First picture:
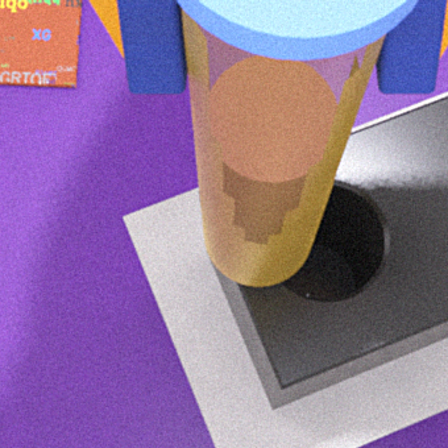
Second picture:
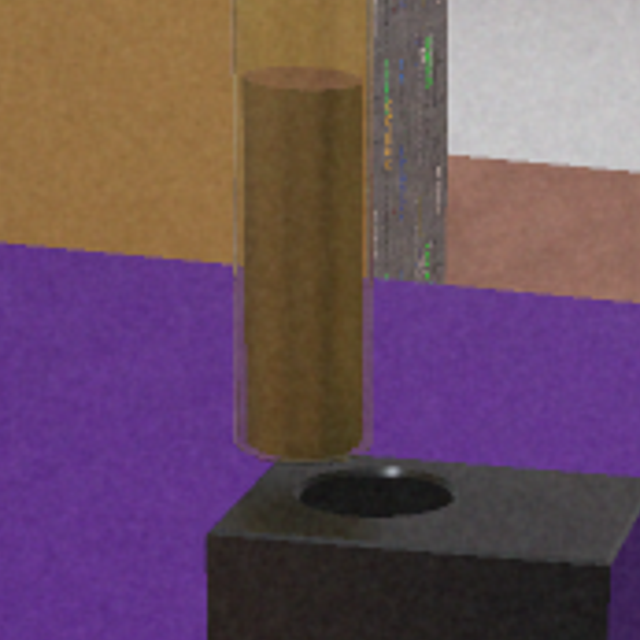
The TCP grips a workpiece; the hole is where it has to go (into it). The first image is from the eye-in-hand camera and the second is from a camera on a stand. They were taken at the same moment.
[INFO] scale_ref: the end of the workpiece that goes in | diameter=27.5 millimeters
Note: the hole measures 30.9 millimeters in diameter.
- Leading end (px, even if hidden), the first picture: (258, 234)
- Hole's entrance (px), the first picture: (326, 239)
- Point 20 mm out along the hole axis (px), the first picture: (334, 218)
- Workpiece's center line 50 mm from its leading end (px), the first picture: (265, 169)
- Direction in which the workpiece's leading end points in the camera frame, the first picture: [-0.06, 0.17, 0.98]
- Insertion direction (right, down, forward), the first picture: [-0.04, 0.18, 0.98]
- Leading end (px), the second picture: (304, 446)
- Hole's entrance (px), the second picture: (376, 492)
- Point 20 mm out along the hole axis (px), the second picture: (376, 399)
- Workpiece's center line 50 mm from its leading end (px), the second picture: (303, 212)
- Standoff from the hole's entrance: 6 mm
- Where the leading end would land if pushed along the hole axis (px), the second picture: (304, 476)
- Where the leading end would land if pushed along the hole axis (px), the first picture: (257, 240)
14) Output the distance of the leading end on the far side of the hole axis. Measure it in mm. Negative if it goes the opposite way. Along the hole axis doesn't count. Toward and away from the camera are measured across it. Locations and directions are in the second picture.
11
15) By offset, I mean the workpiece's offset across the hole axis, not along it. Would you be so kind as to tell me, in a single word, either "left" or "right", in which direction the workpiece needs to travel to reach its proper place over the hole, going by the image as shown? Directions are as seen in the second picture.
right
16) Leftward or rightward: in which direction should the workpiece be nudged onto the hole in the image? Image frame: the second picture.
Rightward
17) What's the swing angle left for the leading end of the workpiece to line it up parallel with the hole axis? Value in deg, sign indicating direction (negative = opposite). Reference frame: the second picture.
0
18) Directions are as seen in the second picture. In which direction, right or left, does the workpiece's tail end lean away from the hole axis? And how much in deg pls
0°
